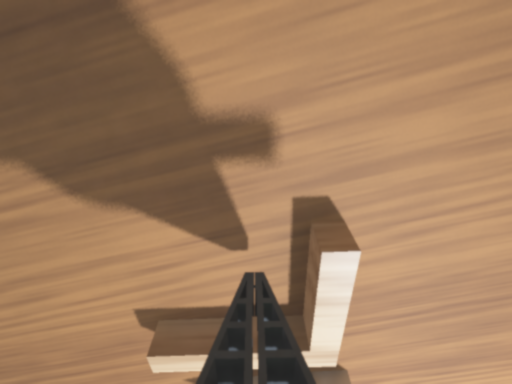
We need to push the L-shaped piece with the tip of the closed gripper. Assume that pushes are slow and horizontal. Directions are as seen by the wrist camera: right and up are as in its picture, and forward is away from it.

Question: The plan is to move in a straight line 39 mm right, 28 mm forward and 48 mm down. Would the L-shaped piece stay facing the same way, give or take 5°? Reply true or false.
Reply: false
